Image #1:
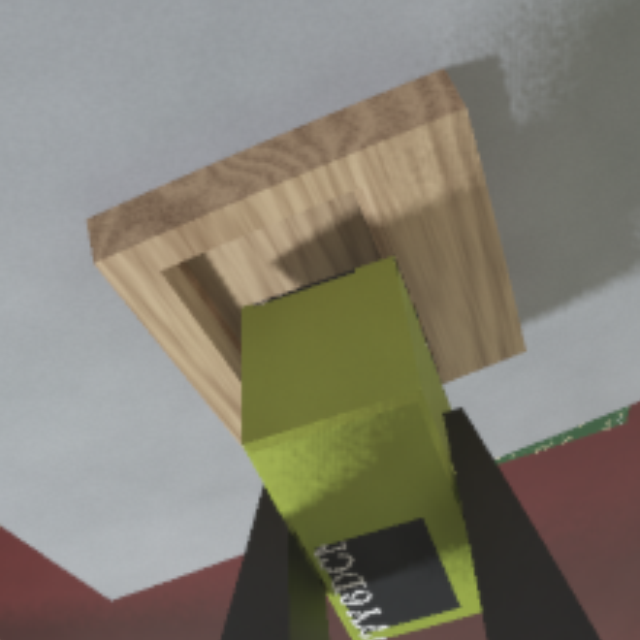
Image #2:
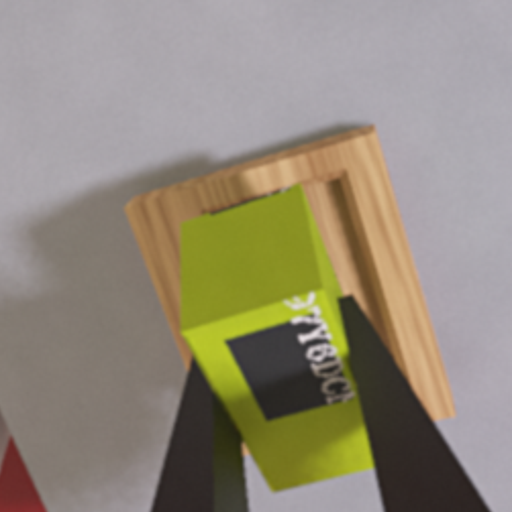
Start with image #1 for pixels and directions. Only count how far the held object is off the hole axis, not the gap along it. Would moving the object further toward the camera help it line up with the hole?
Yes
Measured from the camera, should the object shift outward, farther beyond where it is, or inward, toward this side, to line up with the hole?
Inward
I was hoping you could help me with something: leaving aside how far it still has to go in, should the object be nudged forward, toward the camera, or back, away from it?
forward
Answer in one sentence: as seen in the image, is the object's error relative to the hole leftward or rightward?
Its error is rightward.
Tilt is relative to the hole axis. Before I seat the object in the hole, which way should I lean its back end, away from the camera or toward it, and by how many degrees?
Away from the camera, by 20 degrees.
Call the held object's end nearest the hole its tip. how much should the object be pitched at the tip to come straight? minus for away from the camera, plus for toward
+20°
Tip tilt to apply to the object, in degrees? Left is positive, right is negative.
+7°
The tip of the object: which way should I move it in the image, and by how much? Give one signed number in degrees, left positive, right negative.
7°
